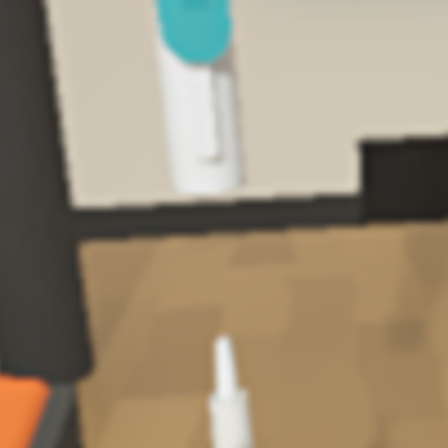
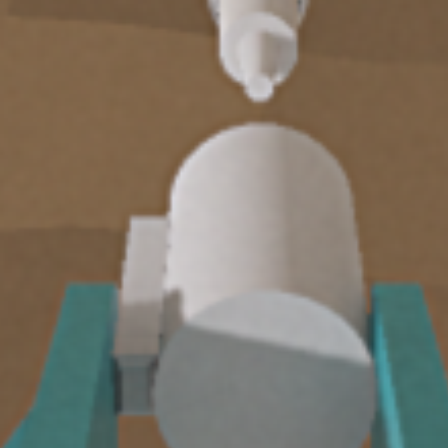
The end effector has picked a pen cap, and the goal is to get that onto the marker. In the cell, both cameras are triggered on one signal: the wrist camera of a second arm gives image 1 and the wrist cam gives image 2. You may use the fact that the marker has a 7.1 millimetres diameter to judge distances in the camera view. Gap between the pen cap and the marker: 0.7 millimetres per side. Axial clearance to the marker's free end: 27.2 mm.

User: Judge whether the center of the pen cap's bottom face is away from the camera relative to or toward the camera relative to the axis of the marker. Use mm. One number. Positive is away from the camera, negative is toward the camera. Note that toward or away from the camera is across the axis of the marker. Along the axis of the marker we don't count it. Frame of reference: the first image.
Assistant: 0.0
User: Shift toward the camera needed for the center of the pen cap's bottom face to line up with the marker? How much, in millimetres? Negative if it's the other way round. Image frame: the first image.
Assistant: 0.0
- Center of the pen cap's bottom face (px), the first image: x=209, y=186
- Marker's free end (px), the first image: x=223, y=340
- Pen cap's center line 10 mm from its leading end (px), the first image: x=203, y=125
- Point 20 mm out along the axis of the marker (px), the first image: x=212, y=228
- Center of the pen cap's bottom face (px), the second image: x=261, y=209
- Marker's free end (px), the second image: x=259, y=87
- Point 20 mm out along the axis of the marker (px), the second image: x=260, y=171
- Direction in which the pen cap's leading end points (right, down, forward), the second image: [-0.01, -0.29, 0.96]
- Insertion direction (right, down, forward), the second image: [0.00, -0.29, 0.96]
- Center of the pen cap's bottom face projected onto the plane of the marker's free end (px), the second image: x=259, y=89
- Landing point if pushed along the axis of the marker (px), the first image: x=224, y=340
